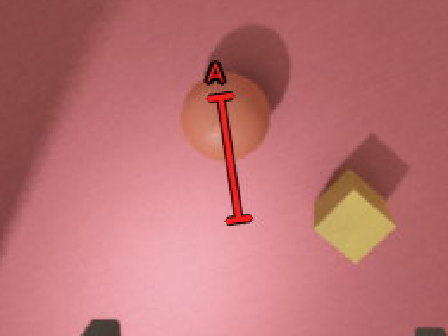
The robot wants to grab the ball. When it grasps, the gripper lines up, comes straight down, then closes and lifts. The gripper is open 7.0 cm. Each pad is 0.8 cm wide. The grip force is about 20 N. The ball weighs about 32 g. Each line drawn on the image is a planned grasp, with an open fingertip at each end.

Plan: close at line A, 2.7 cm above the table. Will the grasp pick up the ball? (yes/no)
no
